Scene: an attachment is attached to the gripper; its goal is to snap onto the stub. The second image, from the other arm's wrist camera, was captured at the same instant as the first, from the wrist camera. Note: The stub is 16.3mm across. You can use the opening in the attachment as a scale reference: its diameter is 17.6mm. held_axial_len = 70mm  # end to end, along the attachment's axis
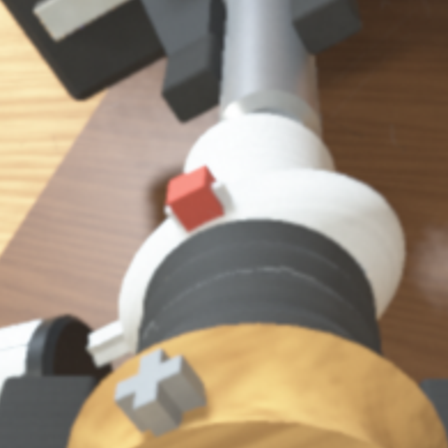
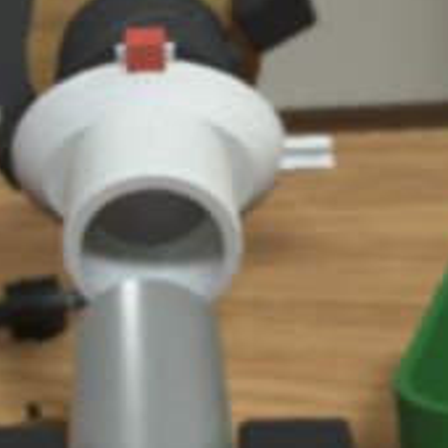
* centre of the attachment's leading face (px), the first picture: x=259, y=181
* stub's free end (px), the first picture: x=270, y=143
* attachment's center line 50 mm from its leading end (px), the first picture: x=258, y=422
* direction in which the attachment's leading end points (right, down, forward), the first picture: [0.01, -0.52, 0.85]
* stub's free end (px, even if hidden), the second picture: x=147, y=328
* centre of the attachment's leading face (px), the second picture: x=152, y=251
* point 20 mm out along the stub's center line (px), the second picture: x=144, y=235
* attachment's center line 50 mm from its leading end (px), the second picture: x=145, y=78
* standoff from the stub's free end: 13 mm
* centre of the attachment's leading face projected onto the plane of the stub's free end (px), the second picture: x=154, y=316
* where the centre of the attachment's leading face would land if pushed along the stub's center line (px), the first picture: x=260, y=137

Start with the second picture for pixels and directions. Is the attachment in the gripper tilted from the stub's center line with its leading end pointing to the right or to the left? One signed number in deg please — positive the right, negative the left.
0

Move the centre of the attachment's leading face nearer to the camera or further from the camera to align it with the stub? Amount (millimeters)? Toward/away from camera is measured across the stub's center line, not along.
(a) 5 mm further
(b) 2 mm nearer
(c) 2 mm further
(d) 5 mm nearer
c

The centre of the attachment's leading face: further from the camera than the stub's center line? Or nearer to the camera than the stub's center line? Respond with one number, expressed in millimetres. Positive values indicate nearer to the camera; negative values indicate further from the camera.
+2

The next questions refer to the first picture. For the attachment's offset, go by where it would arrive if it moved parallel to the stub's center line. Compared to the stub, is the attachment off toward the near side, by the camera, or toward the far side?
Toward the near side, 1 mm.

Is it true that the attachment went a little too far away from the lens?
No

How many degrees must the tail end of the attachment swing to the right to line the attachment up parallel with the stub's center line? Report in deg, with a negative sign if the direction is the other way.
0
